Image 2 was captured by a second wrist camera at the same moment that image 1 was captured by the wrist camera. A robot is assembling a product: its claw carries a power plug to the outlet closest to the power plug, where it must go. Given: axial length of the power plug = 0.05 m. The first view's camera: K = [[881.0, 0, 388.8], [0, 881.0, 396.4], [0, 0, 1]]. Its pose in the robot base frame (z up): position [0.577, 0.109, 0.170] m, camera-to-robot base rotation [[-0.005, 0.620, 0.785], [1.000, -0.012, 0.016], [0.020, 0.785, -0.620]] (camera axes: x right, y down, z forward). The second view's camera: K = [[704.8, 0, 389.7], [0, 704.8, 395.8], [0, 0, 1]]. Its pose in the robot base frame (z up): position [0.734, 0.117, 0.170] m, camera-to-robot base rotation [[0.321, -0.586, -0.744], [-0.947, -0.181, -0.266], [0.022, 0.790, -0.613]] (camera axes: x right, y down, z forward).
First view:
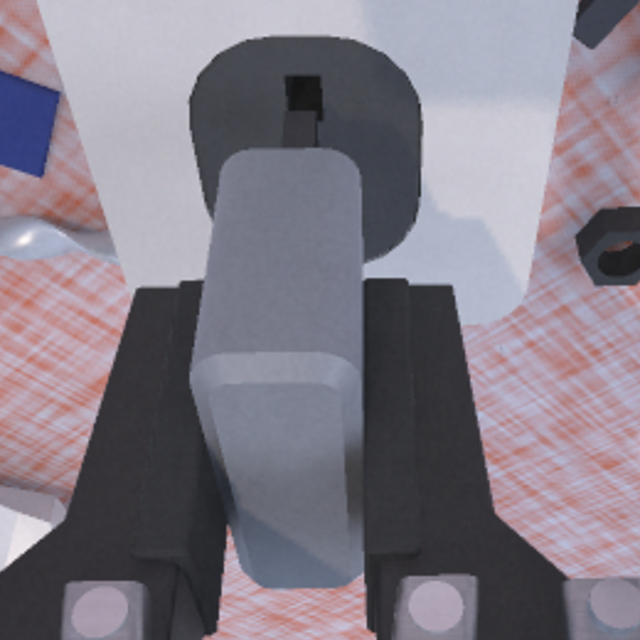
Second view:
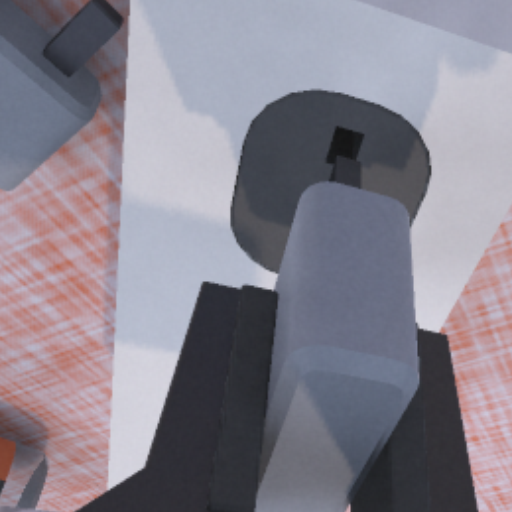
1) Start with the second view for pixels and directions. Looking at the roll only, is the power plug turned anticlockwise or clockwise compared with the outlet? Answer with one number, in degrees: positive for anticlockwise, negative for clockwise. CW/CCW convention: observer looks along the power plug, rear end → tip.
0
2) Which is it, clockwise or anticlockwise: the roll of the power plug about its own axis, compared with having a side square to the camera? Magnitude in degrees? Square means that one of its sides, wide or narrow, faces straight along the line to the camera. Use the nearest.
12° clockwise
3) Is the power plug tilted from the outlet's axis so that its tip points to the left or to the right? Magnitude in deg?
0°
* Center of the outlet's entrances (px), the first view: (309, 166)
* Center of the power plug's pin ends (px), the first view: (308, 196)
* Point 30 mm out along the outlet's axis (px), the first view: (301, 316)
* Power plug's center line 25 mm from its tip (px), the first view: (300, 328)
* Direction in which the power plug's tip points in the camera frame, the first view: [-0.02, -0.79, 0.62]
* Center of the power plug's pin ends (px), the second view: (326, 225)
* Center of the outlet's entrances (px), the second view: (327, 200)
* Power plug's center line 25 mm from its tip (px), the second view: (320, 331)
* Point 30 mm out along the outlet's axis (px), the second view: (321, 322)
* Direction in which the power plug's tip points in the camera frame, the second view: [-0.02, -0.79, 0.62]
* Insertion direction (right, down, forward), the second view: [-0.02, -0.79, 0.61]
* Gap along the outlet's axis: 6.9 mm
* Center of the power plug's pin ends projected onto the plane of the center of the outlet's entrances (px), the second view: (327, 200)
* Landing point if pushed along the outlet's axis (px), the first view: (309, 166)
